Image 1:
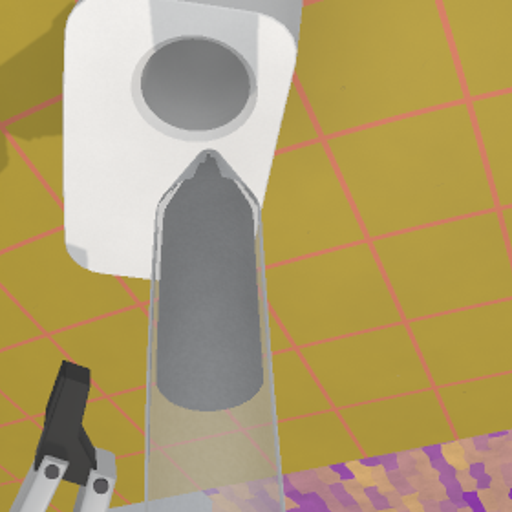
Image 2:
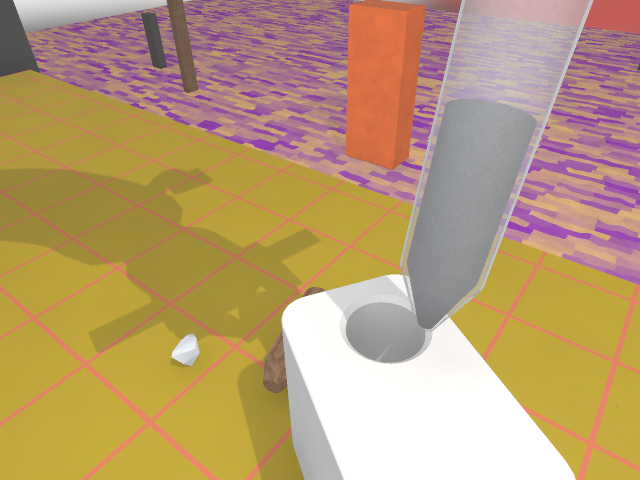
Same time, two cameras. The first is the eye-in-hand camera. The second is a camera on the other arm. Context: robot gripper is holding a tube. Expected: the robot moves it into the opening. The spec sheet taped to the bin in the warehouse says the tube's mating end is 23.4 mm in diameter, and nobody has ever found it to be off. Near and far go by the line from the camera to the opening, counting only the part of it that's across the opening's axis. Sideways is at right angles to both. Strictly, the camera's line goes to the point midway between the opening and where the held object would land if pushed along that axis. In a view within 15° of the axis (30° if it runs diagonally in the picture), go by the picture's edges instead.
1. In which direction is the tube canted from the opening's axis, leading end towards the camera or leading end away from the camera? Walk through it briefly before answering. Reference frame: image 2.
Leading end at (425, 324)
50 mm back along its center line: (470, 177)
If it were straight, that would be at (451, 180)
The difference has a component of 6.7 px away from the camera
At about 2.01 px/mm, that's 6.7 / 2.01 = 3.3 mm
Its tail end leans asin(3.3 / 50) = 4° that way, so its leading end points towards the camera
Final answer: towards
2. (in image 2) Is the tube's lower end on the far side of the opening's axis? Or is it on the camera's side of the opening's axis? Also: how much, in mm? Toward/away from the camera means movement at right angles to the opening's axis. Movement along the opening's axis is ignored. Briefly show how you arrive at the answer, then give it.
Image 2: leading end at (425, 324), opening at (385, 326)
Image 1: leading end at (209, 158), opening at (193, 90)
Let g be the gap along the axis, d the offset away from image 2's camera, and s the offset to the right in image 2
s ≈ 12.2 mm
In image 2 it looks 2.0 mm out along the axis: 0.68 g + 0.73 d - 0.04 s = 2.0
In image 1 it looks 14.9 mm out along the axis: 0.55 g - 0.74 d + 0.4 s = 14.9
Solving: g = 10.1 mm, d = -6.0 mm
Final answer: camera's side, 6.0 mm
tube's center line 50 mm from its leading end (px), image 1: (208, 315)
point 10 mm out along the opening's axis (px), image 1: (187, 113)
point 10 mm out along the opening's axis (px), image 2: (387, 304)
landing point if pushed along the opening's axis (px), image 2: (421, 347)
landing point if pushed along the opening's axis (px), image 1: (214, 134)
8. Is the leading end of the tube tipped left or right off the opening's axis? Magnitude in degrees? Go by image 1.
left, 6°
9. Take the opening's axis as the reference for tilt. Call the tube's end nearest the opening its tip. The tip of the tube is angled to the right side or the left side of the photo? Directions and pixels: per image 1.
It is angled to the left side.
